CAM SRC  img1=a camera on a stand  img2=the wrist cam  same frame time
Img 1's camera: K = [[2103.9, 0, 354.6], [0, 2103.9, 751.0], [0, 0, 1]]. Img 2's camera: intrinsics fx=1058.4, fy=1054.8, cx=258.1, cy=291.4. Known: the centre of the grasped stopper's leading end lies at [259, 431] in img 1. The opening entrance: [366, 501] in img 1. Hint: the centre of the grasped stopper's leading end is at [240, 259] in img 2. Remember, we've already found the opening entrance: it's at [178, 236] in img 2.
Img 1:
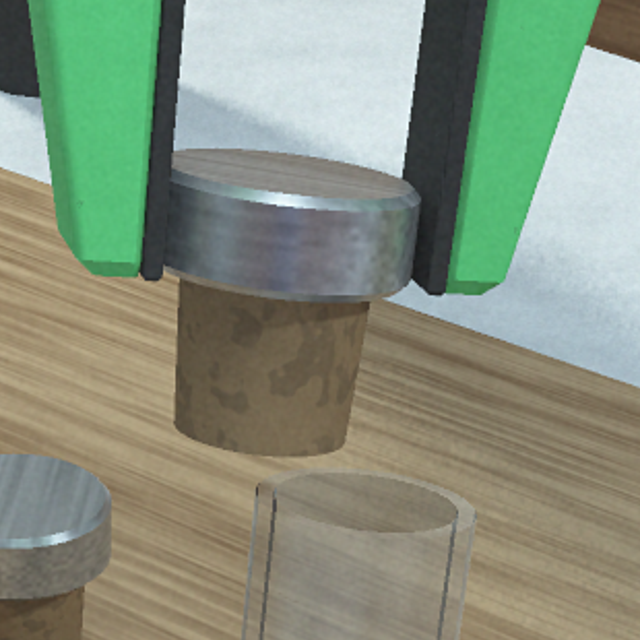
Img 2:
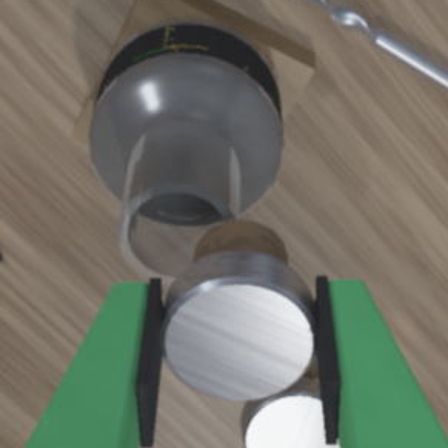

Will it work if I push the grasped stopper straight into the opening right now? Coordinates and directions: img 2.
No. Move the grasped stopper 13.0 mm to the left. Then slide it straight in.
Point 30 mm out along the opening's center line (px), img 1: [398, 236]
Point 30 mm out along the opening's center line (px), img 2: [170, 322]
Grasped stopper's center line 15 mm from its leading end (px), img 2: [239, 302]
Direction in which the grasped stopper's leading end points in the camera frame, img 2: [0.00, -0.58, 0.82]
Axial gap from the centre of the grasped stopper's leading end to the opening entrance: 7.6 mm
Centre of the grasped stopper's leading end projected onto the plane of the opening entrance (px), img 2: [240, 239]
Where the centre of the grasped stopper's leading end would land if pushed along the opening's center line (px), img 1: [253, 496]
